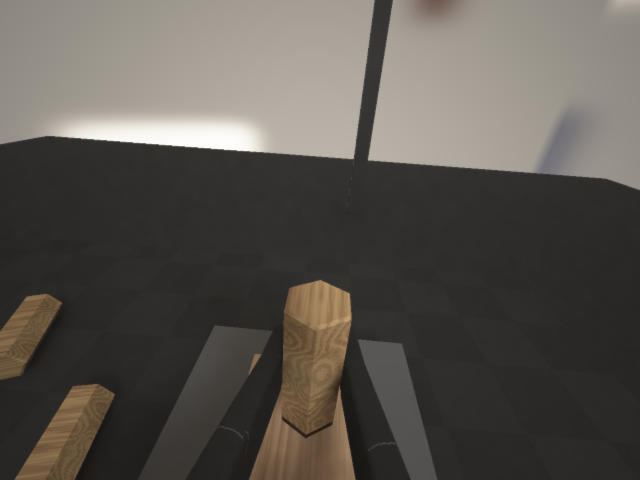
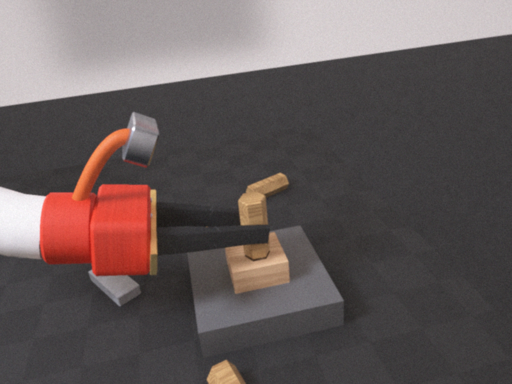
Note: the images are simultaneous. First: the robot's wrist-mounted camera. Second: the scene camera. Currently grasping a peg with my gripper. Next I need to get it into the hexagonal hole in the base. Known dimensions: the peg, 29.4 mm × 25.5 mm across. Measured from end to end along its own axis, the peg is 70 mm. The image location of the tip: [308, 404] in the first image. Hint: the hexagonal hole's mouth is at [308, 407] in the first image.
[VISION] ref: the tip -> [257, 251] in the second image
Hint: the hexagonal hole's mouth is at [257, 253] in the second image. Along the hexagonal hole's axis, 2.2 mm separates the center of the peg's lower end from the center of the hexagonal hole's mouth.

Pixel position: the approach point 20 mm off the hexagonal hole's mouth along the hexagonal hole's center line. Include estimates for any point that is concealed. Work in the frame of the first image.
[310, 383]

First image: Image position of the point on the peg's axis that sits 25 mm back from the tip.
[311, 373]

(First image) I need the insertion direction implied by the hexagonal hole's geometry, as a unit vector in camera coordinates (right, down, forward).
[-0.06, 0.87, 0.49]

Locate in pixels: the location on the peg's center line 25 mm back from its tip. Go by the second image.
[255, 233]

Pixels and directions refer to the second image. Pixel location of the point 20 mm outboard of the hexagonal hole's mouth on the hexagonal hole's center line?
[255, 238]

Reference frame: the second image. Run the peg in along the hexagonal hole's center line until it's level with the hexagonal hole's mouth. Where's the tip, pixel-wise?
[257, 253]

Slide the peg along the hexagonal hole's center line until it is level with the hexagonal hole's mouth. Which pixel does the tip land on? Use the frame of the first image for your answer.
[308, 407]

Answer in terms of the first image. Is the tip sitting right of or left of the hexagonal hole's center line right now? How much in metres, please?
0.000 m
